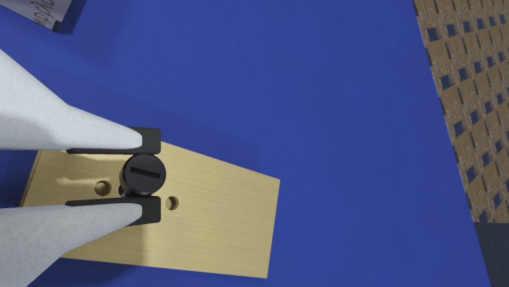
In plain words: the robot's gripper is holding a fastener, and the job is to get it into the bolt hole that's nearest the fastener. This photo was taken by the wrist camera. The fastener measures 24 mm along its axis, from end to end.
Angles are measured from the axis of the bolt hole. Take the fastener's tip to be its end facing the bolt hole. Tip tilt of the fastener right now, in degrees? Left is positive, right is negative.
-8°
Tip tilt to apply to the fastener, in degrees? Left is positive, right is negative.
+8°
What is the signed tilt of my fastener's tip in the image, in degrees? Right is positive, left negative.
8°
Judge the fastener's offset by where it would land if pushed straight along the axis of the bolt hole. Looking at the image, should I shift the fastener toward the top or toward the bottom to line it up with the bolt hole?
Shift it toward the top of the image.
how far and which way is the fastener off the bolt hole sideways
4 mm left
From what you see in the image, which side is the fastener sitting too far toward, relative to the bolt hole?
The left
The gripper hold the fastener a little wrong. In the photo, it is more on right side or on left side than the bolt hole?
Left side
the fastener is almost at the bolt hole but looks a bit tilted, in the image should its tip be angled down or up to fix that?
its tip should be angled up.
